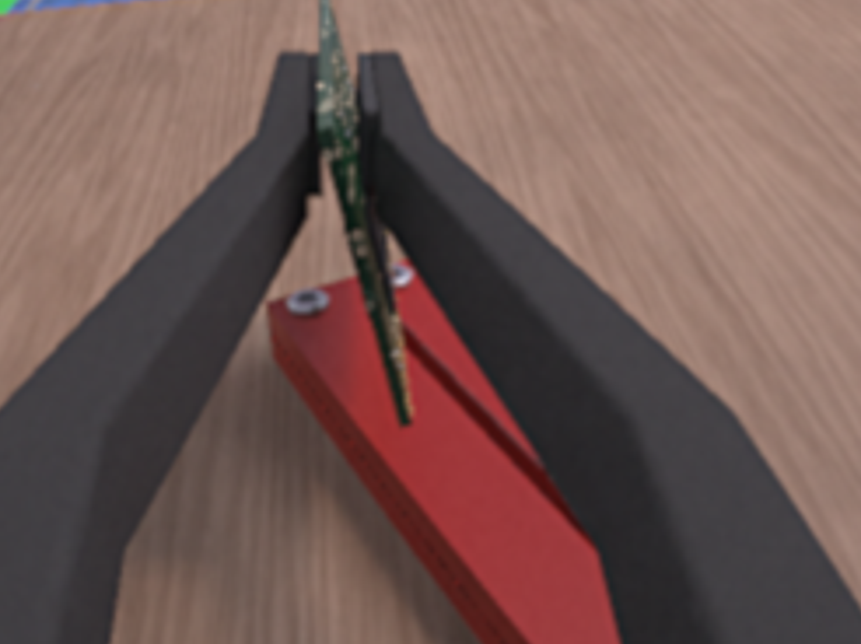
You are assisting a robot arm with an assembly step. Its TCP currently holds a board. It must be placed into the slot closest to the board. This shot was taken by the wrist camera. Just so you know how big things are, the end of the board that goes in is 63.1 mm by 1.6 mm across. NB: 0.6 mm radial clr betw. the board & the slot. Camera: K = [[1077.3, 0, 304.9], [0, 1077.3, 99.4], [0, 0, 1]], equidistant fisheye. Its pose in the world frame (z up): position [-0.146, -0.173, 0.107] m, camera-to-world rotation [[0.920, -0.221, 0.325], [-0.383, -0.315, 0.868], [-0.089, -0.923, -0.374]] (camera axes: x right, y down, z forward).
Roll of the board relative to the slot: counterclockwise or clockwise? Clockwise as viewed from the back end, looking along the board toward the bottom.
Clockwise
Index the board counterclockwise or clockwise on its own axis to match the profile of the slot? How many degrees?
Counterclockwise, 22.7°
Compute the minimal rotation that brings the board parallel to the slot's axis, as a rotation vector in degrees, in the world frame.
[8, 7, 0]
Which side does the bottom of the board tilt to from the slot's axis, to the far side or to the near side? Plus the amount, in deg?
Near side, 3.4°
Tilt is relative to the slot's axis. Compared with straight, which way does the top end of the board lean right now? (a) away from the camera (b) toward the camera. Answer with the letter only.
a
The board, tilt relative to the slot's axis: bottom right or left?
Right
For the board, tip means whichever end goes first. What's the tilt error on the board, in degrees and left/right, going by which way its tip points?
10.0° right
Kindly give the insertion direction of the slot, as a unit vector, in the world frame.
[0.00, 0.00, -1.00]
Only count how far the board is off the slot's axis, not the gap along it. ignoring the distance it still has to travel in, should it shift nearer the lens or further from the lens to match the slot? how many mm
nearer the lens, 11.9 mm
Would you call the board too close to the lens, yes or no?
No
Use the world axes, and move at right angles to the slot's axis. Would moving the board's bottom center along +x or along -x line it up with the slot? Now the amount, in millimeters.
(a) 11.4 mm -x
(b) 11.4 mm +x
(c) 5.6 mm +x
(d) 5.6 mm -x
c
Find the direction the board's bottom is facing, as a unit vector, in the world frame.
[0.13, -0.13, -0.98]
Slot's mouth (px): x=484, y=419
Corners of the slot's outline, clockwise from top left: x=374, y=313, x=390, y=308, x=630, y=558, x=611, y=567
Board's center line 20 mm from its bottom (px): x=357, y=171
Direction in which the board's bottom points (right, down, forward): [0.25, 0.92, 0.29]
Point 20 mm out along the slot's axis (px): x=484, y=299
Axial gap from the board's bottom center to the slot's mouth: 13.0 mm
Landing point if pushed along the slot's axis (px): x=395, y=372
